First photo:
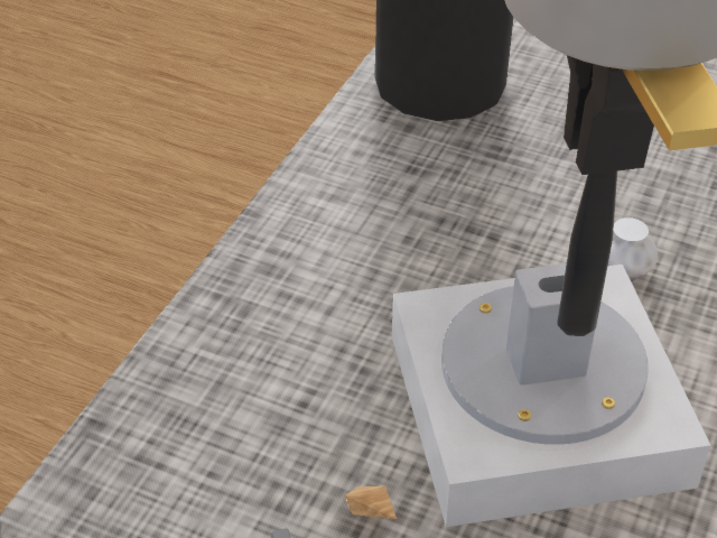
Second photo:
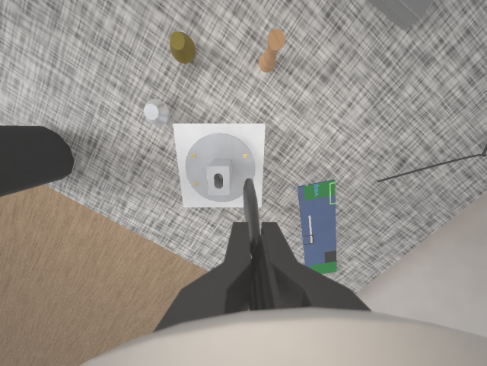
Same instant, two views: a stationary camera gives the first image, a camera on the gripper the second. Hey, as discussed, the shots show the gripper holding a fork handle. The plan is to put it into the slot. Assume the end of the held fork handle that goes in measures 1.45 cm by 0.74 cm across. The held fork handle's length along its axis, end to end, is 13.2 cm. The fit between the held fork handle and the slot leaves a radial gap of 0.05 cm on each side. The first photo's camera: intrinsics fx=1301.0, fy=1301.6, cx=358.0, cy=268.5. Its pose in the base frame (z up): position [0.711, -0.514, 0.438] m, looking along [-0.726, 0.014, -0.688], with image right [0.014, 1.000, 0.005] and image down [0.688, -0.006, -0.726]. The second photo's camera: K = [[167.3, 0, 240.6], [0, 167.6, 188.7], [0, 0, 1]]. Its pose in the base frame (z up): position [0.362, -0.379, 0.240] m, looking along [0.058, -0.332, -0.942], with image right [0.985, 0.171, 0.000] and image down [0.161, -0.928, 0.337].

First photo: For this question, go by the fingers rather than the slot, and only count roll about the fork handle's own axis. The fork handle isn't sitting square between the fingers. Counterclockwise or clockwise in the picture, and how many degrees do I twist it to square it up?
Counterclockwise, 16°
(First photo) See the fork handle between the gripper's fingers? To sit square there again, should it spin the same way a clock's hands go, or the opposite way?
It should spin the opposite way to a clock's hands, by 16°.
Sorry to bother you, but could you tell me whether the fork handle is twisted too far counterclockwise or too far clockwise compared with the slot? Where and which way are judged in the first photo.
Clockwise
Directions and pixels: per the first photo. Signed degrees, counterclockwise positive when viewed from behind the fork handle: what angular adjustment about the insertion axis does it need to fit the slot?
+16
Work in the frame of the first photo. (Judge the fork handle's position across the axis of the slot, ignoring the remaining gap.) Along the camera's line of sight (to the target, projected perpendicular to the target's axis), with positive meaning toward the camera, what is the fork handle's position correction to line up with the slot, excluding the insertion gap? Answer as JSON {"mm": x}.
{"mm": -26.8}
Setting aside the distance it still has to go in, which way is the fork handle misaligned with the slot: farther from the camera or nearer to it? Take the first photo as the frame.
Nearer
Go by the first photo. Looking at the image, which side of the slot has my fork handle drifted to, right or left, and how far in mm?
Right, 9.4 mm
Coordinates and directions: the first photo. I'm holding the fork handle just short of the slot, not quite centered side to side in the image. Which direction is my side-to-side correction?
Leftward.
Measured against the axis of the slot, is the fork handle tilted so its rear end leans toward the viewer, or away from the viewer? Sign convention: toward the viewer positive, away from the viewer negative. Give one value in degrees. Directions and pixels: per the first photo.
0
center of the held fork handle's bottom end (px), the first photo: [575, 331]
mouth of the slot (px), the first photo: [558, 283]
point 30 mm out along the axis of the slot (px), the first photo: [566, 226]
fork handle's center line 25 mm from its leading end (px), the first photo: [583, 283]
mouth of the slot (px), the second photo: [218, 181]
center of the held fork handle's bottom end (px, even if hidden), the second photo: [247, 184]
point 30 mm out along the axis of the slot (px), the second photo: [213, 192]
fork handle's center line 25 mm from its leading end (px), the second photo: [249, 193]
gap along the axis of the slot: 2.5 mm
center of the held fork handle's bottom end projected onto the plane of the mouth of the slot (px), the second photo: [247, 183]
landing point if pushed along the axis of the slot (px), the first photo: [574, 336]
